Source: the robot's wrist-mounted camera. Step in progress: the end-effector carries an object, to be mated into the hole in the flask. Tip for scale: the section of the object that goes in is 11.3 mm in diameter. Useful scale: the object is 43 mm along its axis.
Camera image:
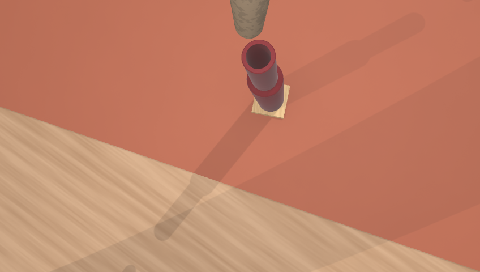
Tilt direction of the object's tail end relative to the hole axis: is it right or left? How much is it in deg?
Right, 7°
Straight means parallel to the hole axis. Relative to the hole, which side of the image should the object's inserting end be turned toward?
Right
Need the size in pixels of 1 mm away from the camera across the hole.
2.2
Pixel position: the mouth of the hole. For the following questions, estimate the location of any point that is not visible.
[258, 56]
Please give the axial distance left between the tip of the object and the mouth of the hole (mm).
37.4 mm
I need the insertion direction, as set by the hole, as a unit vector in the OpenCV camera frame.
[0.14, 0.03, 0.99]
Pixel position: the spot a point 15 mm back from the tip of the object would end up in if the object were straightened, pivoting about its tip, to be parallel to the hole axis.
[243, 4]
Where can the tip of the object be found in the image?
[249, 24]
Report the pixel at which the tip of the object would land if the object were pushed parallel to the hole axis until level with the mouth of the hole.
[258, 56]
